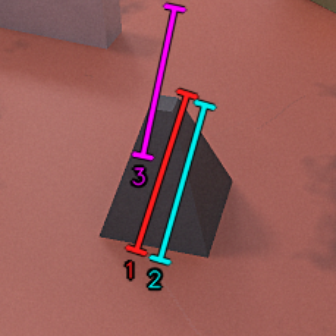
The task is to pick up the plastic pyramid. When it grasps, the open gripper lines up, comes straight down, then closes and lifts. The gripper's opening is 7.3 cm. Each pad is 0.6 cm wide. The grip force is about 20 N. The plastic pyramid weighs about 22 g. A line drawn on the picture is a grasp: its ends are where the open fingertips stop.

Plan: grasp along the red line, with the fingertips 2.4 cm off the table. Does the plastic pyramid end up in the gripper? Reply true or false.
true
